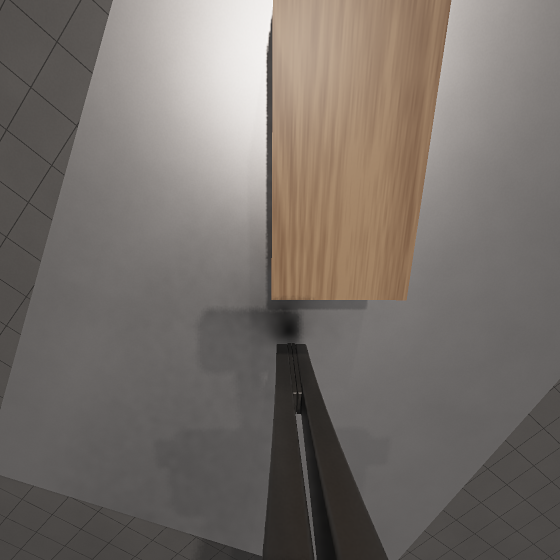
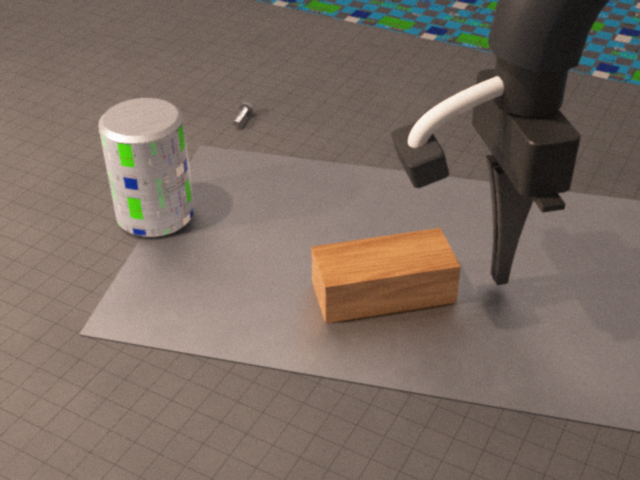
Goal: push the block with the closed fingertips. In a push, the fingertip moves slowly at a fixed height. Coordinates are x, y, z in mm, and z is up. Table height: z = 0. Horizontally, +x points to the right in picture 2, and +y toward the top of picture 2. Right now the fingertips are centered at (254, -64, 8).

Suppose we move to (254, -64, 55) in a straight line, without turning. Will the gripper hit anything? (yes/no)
no
